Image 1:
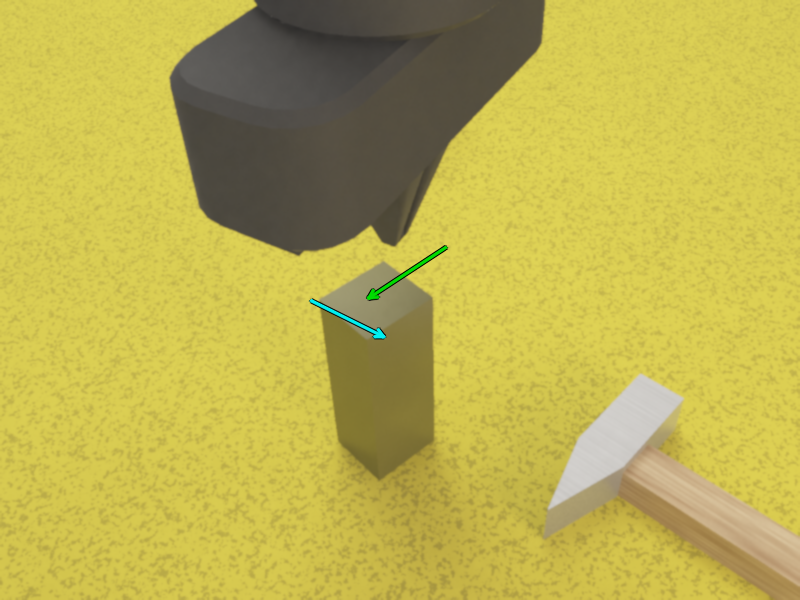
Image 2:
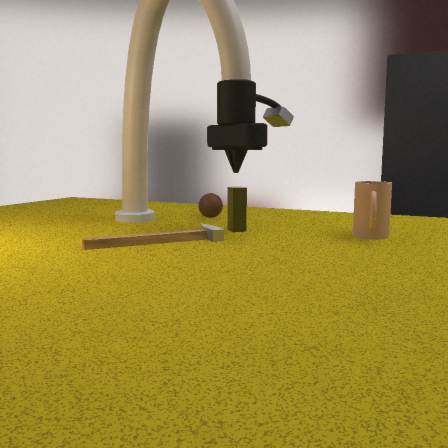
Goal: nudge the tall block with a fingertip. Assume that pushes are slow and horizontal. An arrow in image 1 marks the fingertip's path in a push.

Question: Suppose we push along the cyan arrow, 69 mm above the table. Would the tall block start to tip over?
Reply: Yes
